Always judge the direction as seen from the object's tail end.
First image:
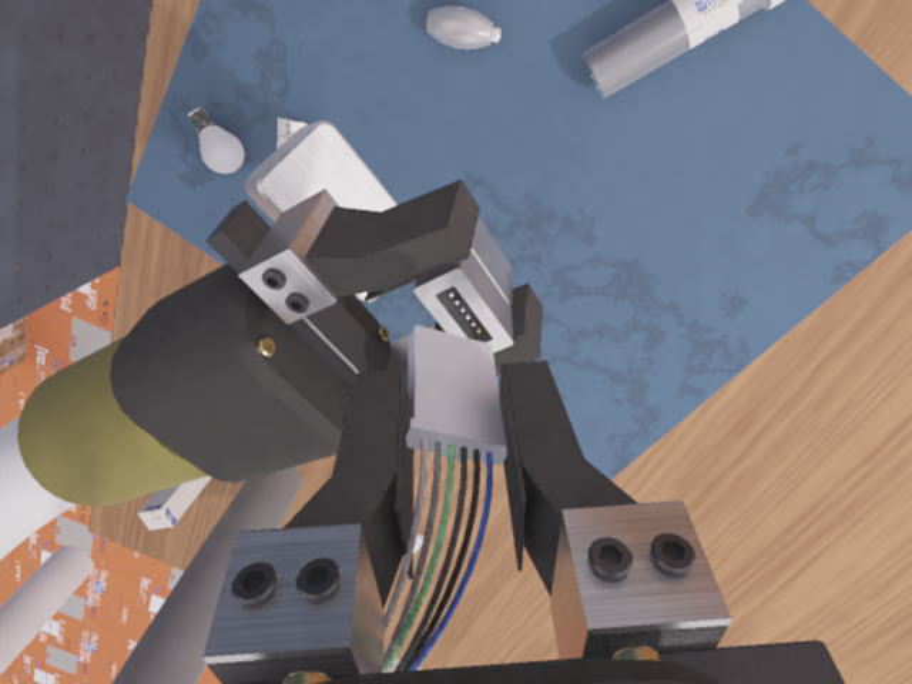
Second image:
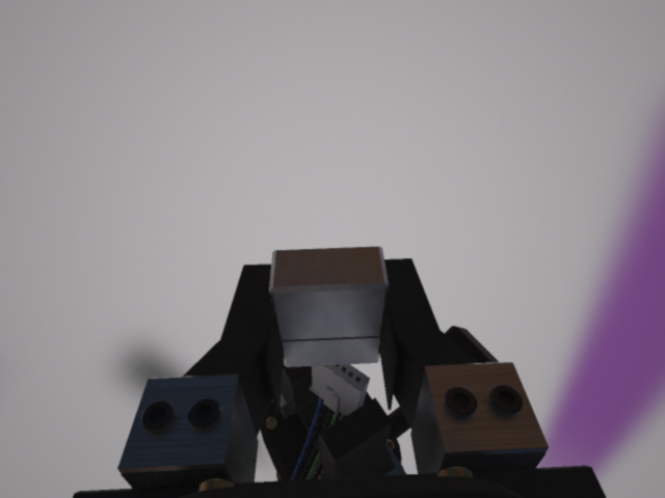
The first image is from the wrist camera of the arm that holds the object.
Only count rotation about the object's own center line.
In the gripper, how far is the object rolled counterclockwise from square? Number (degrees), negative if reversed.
-23

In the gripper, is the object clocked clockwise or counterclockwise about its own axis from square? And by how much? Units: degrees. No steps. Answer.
clockwise, 23 degrees
